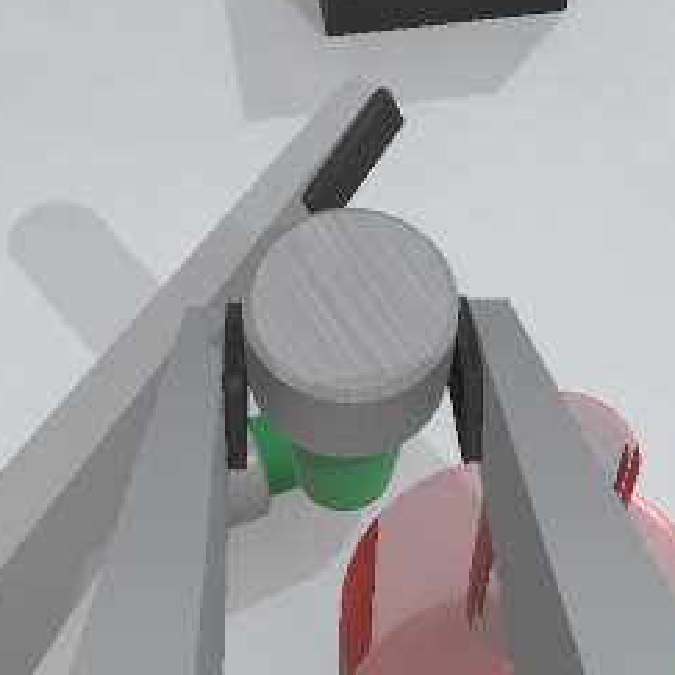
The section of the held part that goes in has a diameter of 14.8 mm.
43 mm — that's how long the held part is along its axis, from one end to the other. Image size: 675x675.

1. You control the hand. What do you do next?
Tilt the held part's upper end 9° farther from the camera, pivoting on its tip. Move the held part 26.2 mm right and 10.2 mm farther from the camera. Then guide it straight in.
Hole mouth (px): x=565, y=452
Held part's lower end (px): x=343, y=465
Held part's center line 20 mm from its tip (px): x=346, y=397
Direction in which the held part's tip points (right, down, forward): [-0.01, 0.39, 0.92]
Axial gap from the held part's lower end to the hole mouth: 7.3 mm
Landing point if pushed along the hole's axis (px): x=343, y=496
